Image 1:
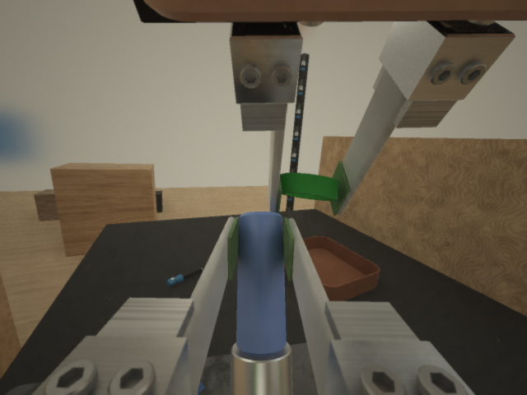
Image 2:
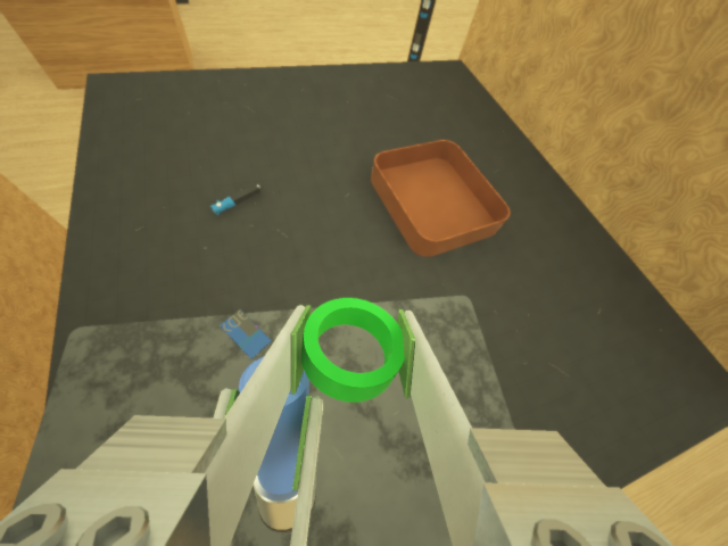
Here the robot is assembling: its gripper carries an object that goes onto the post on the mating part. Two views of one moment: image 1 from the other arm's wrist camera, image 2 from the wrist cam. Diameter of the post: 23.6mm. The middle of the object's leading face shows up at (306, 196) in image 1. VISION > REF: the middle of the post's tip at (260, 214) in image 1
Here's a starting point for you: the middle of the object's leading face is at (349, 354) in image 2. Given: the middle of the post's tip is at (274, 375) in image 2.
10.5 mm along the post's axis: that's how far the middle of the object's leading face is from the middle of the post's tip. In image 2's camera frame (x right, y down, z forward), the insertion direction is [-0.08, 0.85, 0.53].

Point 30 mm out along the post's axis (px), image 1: (260, 162)
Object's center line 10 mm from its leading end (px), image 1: (308, 179)
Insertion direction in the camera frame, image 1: [0.01, 0.97, -0.23]
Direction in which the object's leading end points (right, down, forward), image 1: [-0.15, 0.99, -0.05]
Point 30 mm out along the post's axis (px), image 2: (267, 308)
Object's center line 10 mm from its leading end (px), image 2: (356, 337)
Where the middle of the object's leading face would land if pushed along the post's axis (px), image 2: (348, 374)
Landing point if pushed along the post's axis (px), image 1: (307, 215)

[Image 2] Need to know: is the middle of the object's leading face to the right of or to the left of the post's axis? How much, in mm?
Right, 25.7 mm

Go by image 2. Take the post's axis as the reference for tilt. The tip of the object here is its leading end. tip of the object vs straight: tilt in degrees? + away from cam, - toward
+12°

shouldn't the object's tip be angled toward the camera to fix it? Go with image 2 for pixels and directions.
yes

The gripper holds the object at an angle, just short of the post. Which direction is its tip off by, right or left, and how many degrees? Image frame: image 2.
Left, 7 degrees

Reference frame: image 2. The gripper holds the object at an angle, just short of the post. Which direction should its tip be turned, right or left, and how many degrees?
Right, 7 degrees

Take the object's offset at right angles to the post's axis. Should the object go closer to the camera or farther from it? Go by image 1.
Closer

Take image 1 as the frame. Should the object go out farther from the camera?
No
